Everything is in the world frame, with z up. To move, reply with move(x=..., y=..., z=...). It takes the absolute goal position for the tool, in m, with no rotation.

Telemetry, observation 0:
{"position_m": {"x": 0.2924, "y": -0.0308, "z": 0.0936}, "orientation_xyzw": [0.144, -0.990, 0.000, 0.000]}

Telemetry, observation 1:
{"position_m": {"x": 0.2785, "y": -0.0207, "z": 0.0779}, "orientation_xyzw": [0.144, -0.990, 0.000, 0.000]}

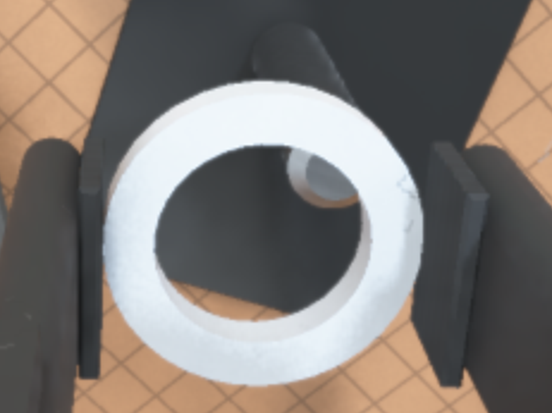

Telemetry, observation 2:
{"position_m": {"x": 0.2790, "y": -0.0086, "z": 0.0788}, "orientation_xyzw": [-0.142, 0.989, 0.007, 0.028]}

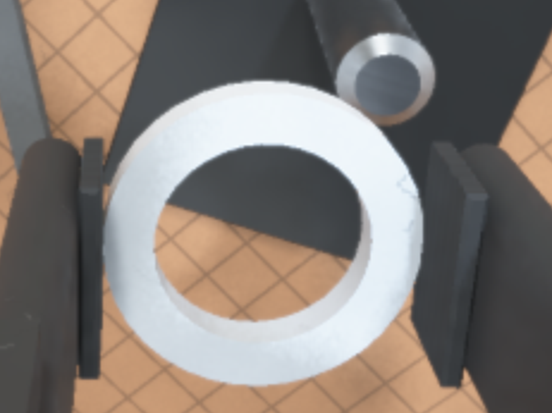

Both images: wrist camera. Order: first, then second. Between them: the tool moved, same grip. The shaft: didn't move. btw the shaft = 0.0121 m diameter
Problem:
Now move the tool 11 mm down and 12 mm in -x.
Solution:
move(x=0.2670, y=-0.0086, z=0.0678)
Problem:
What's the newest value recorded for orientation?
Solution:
[-0.142, 0.989, 0.007, 0.028]
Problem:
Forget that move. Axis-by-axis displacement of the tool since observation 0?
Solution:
{"x": -0.0134, "y": 0.0222, "z": -0.0148}
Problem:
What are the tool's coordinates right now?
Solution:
{"x": 0.2790, "y": -0.0086, "z": 0.0788}
